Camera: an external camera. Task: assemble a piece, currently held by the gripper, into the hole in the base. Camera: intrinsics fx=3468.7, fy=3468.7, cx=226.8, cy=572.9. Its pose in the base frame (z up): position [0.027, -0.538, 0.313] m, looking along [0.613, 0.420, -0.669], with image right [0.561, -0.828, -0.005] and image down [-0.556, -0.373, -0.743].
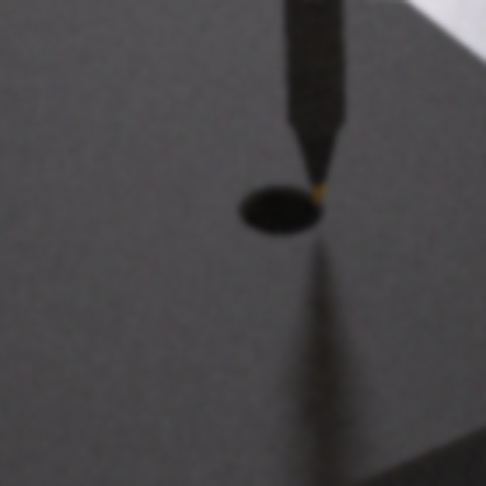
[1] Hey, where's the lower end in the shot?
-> (318, 201)

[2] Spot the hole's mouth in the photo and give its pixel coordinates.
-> (281, 210)

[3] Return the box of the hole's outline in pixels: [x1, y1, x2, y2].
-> [243, 187, 319, 232]

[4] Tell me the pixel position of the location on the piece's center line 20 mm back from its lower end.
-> (315, 81)

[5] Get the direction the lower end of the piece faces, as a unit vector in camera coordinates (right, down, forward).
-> [0.04, 0.67, 0.74]

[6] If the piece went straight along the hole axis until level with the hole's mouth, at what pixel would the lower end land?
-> (318, 216)

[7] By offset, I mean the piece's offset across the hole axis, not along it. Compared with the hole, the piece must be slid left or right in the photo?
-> Left

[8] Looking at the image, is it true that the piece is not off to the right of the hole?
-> No

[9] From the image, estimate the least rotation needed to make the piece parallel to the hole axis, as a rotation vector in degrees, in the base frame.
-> [-2, 6, 0]

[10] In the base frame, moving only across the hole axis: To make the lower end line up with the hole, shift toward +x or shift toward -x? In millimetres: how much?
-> 1.6 mm -x

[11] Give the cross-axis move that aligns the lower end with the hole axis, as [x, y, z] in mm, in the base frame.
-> [-1.6, 4.7, 0.0]

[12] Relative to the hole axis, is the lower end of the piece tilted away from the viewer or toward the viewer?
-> away
